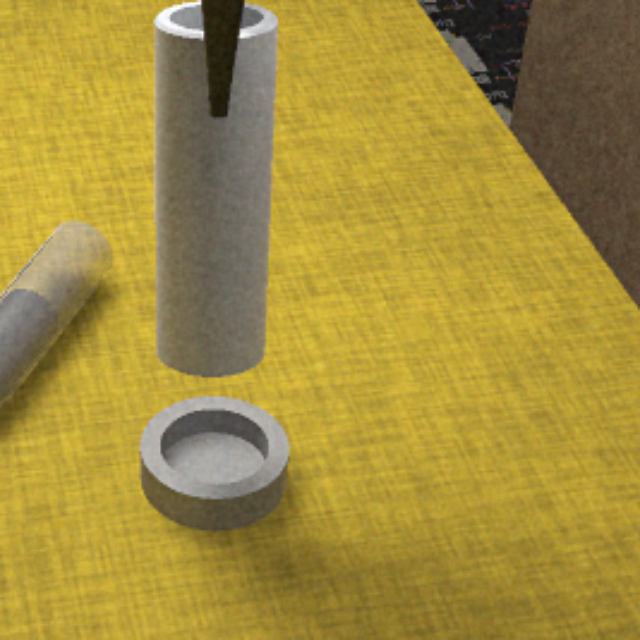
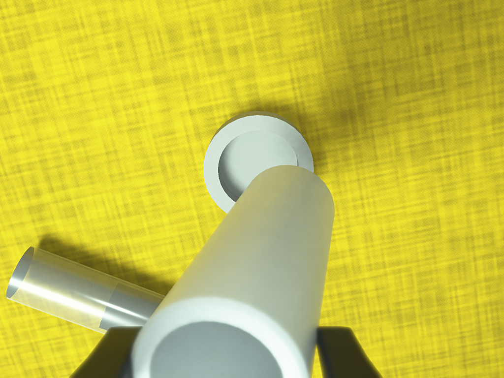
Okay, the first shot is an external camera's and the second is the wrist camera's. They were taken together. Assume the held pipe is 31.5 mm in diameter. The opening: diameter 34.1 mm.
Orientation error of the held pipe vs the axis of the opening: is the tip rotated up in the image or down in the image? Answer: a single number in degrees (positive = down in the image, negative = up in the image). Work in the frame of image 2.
0
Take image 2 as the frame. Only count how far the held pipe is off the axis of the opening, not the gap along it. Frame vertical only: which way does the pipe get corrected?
Toward the top
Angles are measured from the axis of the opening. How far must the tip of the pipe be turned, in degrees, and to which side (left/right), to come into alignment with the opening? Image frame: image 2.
11 degrees, left
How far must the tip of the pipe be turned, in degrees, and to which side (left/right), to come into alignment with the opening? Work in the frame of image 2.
11 degrees, left
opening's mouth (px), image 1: (214, 445)
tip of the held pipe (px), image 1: (210, 349)
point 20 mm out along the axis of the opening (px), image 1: (216, 398)
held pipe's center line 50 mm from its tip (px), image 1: (213, 188)
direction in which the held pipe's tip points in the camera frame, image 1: [0.02, 0.87, 0.50]
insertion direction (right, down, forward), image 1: [0.02, 0.76, 0.65]
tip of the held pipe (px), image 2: (287, 210)
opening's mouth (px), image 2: (258, 170)
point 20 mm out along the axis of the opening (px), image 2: (259, 182)
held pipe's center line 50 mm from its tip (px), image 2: (262, 270)
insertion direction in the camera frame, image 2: [0.00, -0.27, 0.96]
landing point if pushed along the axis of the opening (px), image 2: (280, 176)
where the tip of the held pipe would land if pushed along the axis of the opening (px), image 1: (206, 466)
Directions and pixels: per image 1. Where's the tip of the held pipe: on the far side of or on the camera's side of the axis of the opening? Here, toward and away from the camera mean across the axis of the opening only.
camera's side
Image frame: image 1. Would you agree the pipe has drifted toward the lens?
Yes
